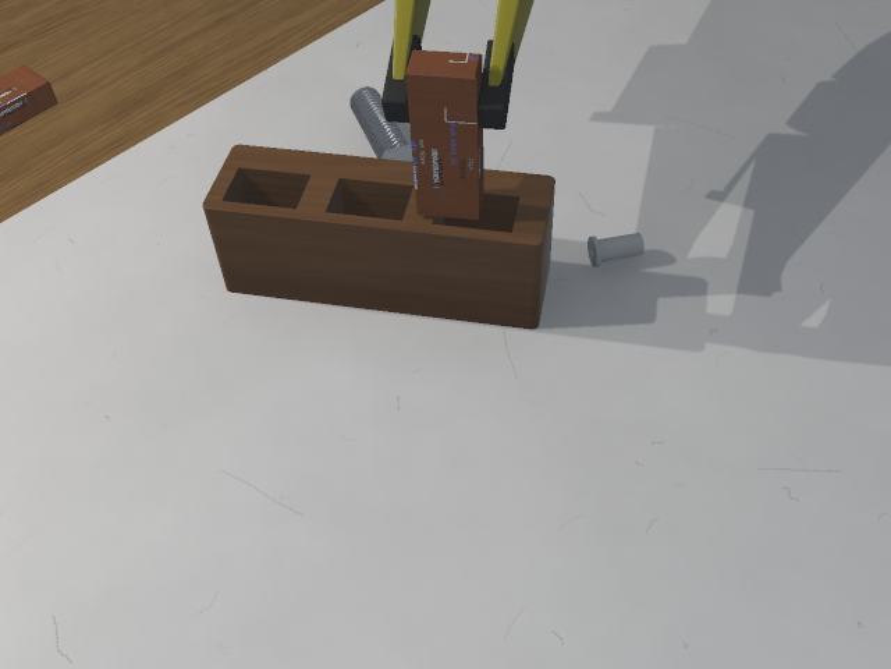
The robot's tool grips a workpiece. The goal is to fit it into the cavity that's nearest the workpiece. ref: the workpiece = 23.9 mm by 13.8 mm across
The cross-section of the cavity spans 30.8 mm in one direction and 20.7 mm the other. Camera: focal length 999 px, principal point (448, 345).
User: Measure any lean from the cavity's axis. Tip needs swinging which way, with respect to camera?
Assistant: Toward the camera.

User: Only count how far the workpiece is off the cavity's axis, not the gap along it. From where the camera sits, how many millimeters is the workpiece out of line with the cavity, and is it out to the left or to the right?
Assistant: 9.8 mm, to the left

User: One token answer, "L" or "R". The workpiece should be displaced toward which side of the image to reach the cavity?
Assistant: R

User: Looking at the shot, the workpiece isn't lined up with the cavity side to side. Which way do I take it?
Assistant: Right
